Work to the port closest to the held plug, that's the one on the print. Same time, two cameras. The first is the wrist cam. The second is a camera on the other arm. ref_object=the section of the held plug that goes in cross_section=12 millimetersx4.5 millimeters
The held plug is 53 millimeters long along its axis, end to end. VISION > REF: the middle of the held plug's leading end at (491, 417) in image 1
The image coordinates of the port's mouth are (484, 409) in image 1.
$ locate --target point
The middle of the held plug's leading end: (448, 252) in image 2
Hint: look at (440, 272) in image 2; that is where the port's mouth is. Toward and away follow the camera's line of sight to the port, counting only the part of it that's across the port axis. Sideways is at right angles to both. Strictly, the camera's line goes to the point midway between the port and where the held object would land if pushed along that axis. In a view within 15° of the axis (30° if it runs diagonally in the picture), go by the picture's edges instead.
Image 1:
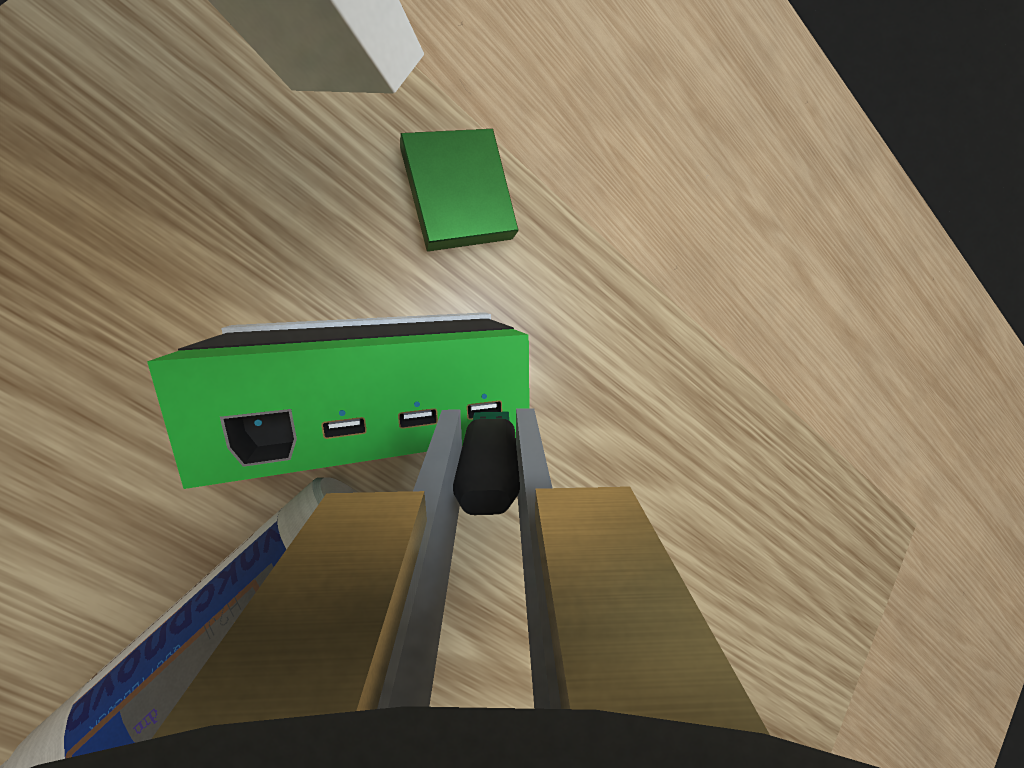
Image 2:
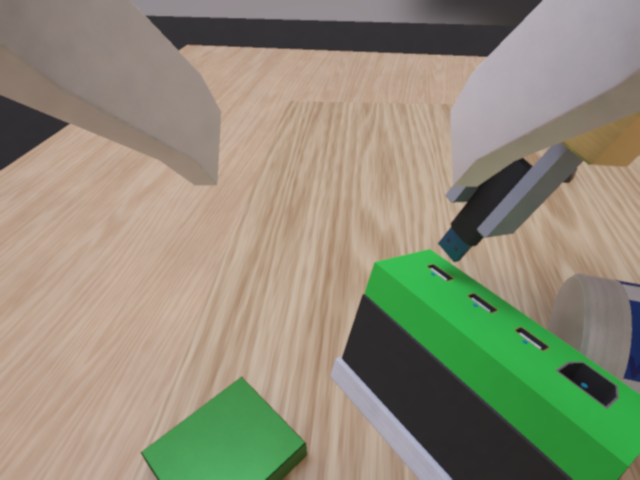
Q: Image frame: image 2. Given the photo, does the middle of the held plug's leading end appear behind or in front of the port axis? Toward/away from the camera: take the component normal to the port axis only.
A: in front
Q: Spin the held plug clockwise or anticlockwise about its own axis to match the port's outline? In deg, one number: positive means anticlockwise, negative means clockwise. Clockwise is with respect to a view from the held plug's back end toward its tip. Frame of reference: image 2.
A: 0
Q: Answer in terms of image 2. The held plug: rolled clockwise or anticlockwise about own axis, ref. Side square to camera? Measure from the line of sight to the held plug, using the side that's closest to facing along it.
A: clockwise
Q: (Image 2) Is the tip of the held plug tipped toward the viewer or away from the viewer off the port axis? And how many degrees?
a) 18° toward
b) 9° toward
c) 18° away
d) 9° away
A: d
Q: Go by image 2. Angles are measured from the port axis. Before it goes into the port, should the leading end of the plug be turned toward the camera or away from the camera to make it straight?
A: toward
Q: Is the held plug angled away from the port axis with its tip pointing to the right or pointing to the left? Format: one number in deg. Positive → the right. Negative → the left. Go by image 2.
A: -14
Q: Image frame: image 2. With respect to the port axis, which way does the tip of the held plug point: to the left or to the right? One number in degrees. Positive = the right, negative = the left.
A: -14
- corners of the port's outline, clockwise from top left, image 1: (467, 405), (500, 401), (501, 414), (468, 418)
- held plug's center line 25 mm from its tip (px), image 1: (489, 448)
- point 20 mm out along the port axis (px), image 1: (499, 428)
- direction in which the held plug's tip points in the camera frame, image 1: [-0.03, -0.26, 0.97]
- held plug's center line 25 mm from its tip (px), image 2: (480, 213)
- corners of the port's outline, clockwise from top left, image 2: (426, 266), (433, 264), (454, 278), (447, 281)
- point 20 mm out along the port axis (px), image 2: (455, 236)
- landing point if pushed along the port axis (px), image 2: (439, 273)
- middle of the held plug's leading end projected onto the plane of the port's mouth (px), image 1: (483, 407)
